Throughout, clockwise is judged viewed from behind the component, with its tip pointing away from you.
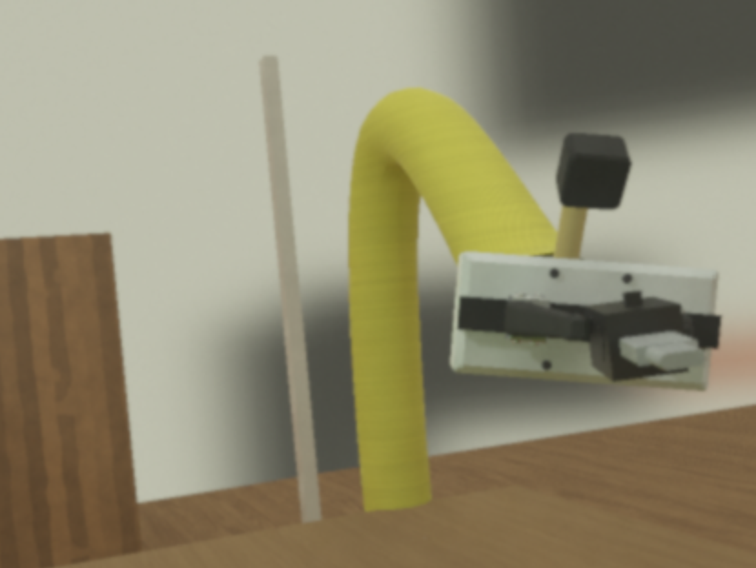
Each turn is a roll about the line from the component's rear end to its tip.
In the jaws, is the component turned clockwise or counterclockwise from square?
clockwise
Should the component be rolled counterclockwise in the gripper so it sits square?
yes
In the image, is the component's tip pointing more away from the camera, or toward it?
toward
